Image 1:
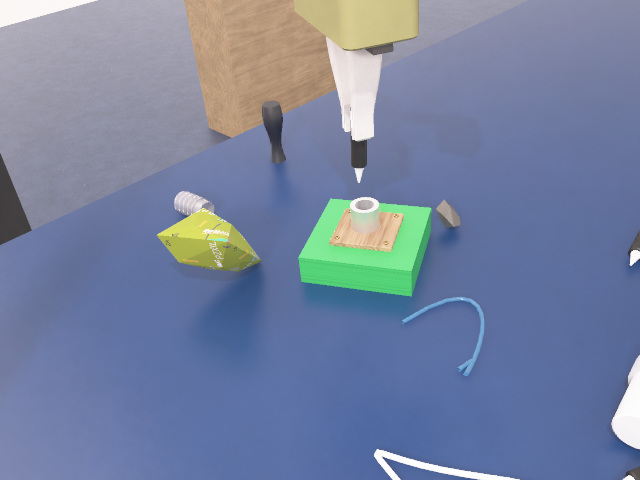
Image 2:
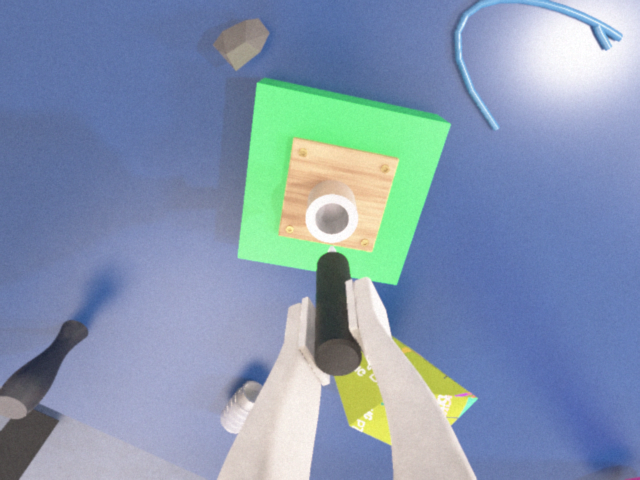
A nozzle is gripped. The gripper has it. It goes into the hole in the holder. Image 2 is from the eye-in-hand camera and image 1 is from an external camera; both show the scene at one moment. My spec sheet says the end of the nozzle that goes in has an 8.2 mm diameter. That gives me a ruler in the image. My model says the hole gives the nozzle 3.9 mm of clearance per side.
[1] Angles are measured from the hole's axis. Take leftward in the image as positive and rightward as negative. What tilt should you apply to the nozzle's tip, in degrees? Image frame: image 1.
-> -3°
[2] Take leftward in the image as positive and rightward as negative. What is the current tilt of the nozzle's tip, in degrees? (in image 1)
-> 3°
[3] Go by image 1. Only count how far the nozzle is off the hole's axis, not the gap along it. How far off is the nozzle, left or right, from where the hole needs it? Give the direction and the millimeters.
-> 3.4 mm left
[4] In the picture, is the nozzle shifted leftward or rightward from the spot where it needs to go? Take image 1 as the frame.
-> It's shifted leftward.
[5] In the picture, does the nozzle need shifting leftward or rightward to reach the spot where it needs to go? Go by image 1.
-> It needs shifting rightward.
